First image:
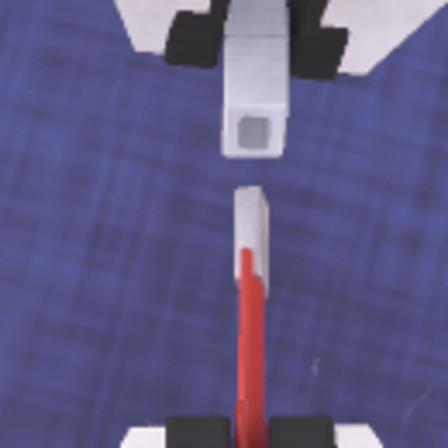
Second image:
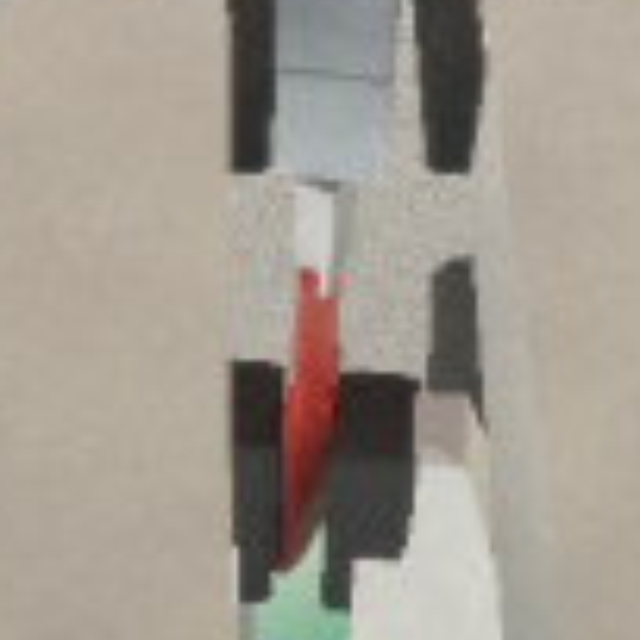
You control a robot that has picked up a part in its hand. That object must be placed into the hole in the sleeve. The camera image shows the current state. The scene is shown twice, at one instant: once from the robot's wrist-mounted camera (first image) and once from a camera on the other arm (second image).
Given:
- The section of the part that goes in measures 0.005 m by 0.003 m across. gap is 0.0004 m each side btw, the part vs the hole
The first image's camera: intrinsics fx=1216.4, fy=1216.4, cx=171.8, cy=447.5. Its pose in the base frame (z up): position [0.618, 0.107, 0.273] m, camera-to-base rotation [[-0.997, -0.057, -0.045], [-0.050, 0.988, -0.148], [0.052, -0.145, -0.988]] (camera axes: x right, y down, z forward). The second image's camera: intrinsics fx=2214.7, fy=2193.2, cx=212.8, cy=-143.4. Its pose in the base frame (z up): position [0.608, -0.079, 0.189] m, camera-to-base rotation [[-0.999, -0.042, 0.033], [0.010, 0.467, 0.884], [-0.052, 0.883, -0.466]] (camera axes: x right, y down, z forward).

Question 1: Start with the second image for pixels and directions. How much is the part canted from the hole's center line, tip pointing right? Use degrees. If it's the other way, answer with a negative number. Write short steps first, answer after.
Tip at (328, 160)
30 mm back along its center line: (310, 402)
If it were straight, that would be at (310, 402)
The difference has a component of 0.0 px left
At about 13.49 px/mm, that's 0.0 / 13.49 = 0.0 mm
Its rear end leans asin(0.0 / 30) = 0° that way
Answer: 0

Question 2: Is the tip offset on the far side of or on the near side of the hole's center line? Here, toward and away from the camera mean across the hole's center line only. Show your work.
The second image: tip at (328, 160), hole at (329, 122)
The first image: tip at (252, 199), hole at (254, 133)
Let g be the gap along the axis, d the offset away from the second image's camera, and s the offset to the right in the second image
s ≈ 0.1 mm
In the second image it looks 2.4 mm out along the axis: 0.62 g - 0.79 d = 2.4
In the first image it looks 7.4 mm out along the axis: 0.77 g + 0.64 d + 0.05 s = 7.4
Solving: g = 7.3 mm, d = 2.7 mm
Answer: Far side

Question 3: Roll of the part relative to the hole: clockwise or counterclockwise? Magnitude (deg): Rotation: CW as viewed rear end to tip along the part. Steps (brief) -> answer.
Across its tip, its midline runs from (306, 152) to (349, 168)
Matched to the hole, that would run from (305, 157) to (351, 162)
So it's rolled about 17° counterclockwise
Answer: 17° counterclockwise
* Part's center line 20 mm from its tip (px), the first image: (251, 350)
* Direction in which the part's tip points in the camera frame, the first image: [0.03, -0.90, 0.43]
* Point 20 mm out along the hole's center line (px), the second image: (317, 303)
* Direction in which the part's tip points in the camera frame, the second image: [0.01, -0.70, -0.71]
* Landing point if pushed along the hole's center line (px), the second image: (333, 89)
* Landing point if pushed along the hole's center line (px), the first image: (252, 148)
